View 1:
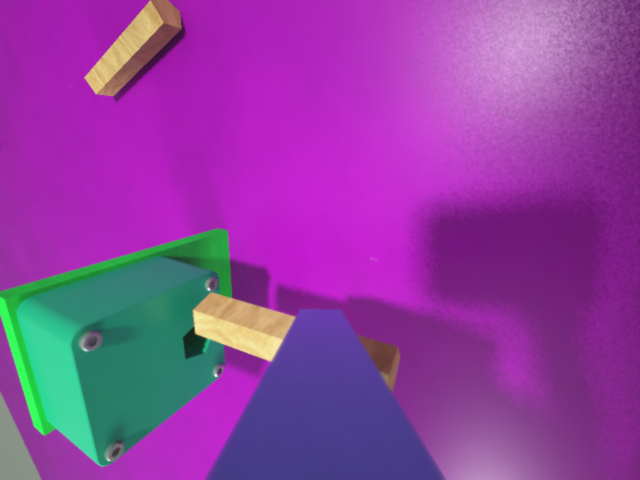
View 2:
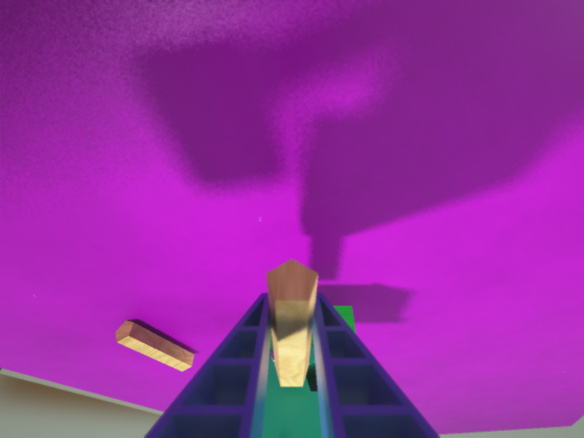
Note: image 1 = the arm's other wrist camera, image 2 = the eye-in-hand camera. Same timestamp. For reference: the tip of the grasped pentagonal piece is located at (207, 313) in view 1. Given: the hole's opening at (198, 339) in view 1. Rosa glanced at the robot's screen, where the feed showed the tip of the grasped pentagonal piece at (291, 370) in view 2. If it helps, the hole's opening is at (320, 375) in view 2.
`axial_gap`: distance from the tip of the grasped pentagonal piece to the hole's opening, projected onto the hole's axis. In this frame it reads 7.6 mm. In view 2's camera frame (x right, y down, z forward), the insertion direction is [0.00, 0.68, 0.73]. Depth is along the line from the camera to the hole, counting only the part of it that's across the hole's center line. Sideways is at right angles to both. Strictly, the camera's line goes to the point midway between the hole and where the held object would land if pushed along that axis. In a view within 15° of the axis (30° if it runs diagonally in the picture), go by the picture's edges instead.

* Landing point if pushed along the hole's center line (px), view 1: (195, 308)
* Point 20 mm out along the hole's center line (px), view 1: (231, 354)
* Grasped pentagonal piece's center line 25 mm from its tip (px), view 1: (256, 329)
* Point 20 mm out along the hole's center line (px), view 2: (323, 362)
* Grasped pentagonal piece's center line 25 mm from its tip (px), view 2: (291, 349)

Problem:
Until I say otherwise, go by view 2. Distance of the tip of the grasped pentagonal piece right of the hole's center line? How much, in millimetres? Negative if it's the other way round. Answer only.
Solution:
-15

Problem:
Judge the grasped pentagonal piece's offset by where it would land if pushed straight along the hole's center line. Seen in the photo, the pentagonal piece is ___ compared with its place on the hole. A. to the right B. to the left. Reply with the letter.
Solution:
B
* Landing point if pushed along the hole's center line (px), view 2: (291, 375)

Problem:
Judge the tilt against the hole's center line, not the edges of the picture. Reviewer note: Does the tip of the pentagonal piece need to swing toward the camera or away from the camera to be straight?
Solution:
The tip needs to swing 3° away from the camera.

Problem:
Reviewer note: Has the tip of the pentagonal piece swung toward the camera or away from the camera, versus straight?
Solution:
The tip has swung 3° toward the camera.

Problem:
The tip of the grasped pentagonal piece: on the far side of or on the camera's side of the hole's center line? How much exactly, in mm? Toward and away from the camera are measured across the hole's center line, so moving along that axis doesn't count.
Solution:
2 mm to the camera's side

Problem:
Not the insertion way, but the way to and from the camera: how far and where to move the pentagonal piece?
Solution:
2 mm farther from the camera

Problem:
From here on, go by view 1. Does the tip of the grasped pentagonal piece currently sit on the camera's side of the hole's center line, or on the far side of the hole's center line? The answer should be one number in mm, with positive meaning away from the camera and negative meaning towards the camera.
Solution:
-10

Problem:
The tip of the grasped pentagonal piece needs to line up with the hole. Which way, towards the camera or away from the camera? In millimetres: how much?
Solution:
10 mm away

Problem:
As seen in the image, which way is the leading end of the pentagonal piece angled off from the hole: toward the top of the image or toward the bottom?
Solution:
bottom

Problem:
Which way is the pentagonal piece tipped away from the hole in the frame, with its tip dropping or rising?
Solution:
dropping
